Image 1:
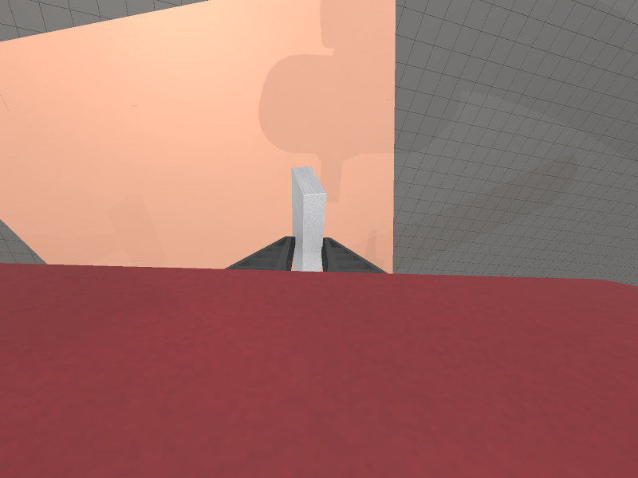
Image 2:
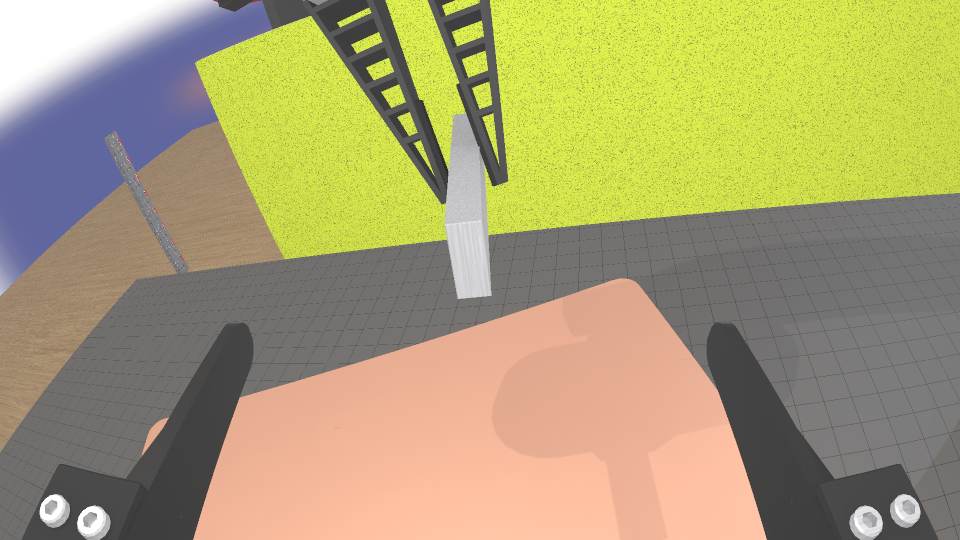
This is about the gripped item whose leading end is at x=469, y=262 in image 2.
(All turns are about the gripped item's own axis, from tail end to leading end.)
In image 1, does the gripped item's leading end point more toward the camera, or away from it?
Away
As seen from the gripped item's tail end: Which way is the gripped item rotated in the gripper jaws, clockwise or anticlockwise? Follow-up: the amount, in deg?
Anticlockwise, 15 degrees
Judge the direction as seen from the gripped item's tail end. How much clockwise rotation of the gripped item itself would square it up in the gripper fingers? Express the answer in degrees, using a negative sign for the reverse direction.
15
